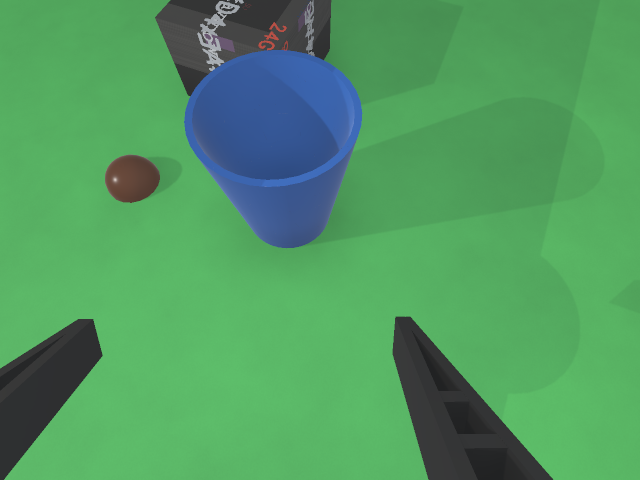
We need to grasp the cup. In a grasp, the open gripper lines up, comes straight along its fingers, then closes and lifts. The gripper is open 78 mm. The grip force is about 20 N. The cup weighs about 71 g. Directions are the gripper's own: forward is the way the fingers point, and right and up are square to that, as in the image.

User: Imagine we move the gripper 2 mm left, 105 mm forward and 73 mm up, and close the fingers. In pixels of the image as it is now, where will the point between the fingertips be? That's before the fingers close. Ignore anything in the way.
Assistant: [271, 66]

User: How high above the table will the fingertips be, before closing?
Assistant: 102 mm

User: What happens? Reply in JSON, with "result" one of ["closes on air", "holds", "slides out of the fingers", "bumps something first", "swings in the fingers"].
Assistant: {"result": "closes on air"}

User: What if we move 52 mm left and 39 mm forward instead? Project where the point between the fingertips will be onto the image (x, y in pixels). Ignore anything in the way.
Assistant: [123, 272]

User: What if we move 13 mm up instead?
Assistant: [242, 293]

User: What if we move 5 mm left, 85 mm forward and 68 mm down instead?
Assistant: [273, 347]

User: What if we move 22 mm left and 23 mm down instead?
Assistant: [174, 405]

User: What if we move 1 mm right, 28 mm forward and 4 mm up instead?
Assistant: [263, 275]

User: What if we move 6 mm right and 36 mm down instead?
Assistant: [274, 437]

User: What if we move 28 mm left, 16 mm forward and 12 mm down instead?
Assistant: [169, 338]

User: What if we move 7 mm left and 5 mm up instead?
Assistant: [219, 321]
